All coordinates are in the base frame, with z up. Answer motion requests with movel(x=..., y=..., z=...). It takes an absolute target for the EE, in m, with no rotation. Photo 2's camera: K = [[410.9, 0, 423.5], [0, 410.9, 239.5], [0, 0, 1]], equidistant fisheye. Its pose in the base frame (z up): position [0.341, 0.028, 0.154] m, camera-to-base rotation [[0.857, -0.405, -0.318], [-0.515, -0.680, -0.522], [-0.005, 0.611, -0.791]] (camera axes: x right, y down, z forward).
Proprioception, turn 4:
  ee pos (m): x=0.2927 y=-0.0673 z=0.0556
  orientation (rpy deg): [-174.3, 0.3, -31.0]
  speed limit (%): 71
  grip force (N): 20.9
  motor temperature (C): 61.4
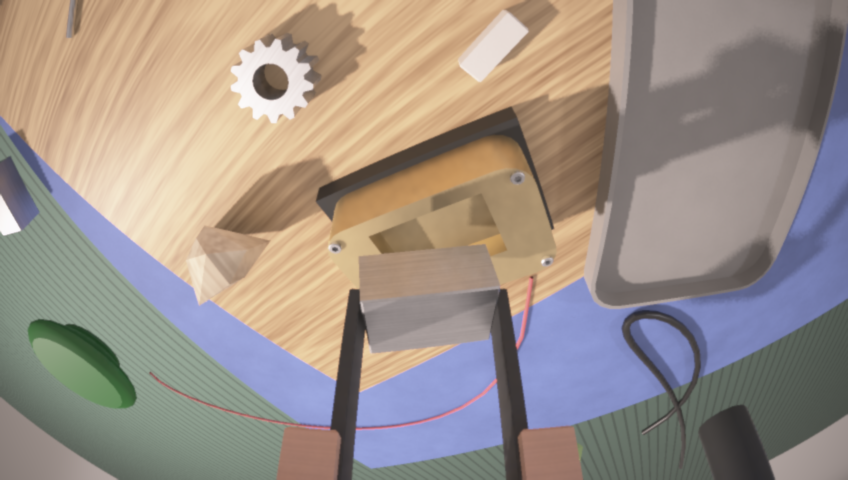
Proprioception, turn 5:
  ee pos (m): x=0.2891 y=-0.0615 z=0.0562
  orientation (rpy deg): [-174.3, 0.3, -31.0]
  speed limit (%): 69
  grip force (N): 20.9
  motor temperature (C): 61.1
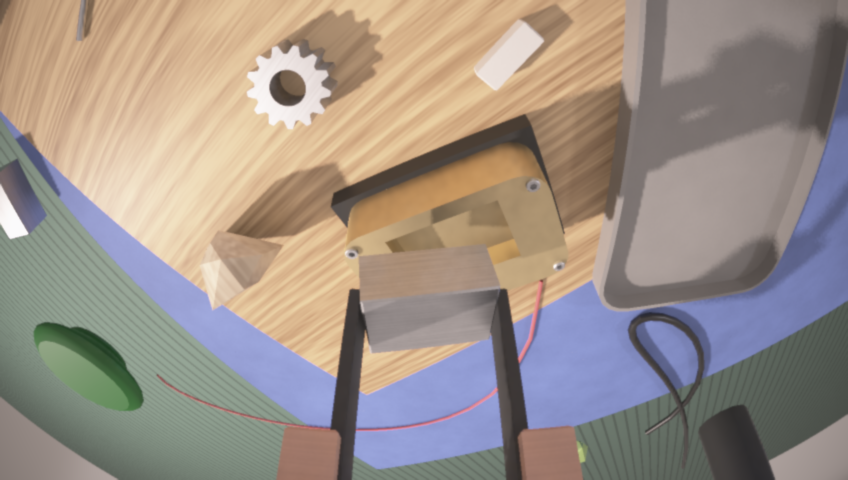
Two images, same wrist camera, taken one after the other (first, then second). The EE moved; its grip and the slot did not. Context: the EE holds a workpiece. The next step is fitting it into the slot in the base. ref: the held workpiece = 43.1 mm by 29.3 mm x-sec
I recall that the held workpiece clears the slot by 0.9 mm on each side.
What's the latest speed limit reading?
69%

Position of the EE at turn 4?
x=0.2927 y=-0.0673 z=0.0556
